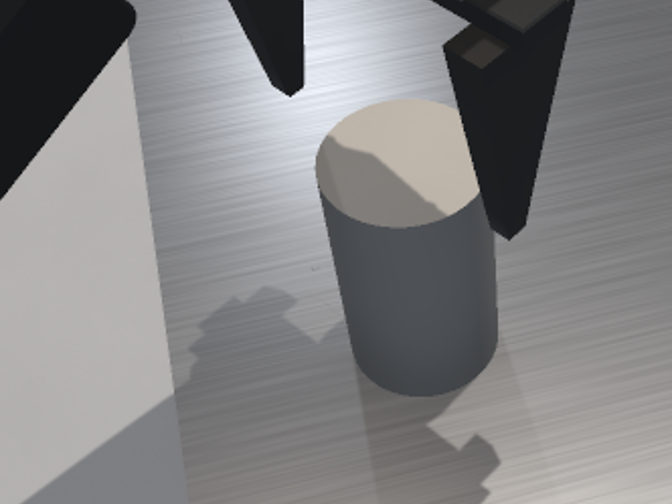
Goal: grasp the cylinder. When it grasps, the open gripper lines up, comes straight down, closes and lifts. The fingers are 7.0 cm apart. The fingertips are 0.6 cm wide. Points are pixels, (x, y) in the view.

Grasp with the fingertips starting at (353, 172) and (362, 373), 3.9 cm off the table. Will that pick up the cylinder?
Yes.
